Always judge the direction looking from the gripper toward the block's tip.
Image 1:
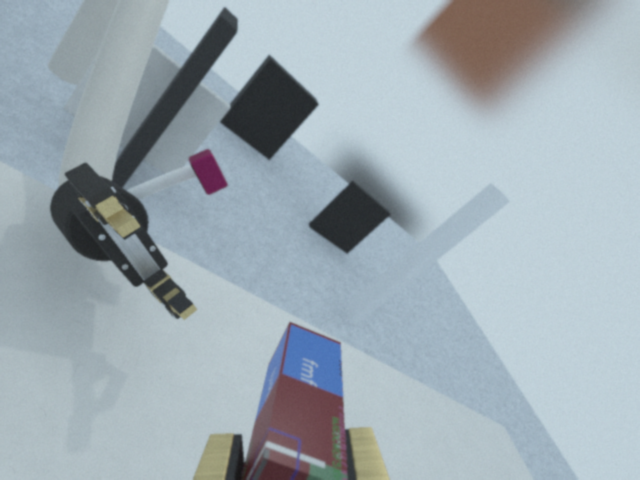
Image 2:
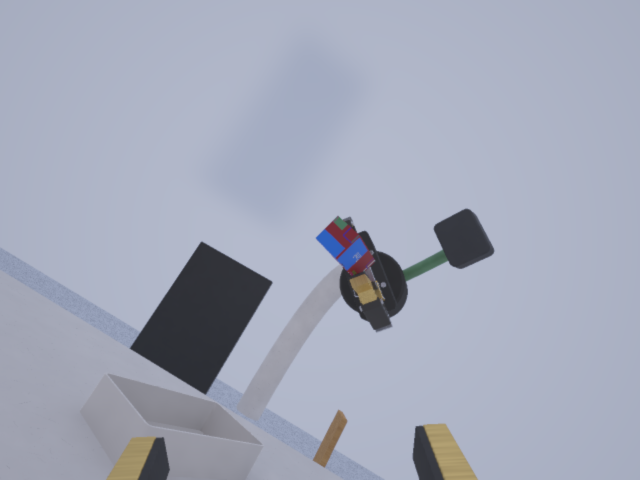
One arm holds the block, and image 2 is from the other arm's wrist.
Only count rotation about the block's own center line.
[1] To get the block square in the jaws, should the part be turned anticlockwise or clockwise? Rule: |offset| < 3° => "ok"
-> Anticlockwise
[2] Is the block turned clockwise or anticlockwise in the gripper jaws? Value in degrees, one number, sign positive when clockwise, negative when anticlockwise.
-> 25
